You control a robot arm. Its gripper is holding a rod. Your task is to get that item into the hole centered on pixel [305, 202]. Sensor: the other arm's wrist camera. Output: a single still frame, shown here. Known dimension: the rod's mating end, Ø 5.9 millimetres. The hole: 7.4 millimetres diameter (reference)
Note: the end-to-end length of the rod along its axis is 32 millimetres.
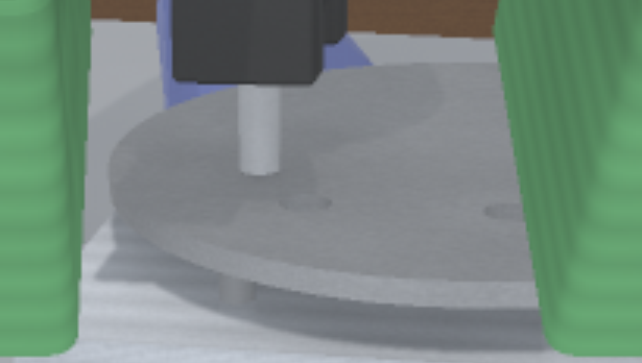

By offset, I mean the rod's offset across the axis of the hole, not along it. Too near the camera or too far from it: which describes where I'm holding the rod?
Too far from it.

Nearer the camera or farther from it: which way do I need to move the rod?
Nearer the camera.
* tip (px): (260, 175)
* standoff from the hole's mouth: 1 mm
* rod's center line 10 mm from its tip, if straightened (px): (259, 108)
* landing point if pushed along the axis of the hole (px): (260, 183)
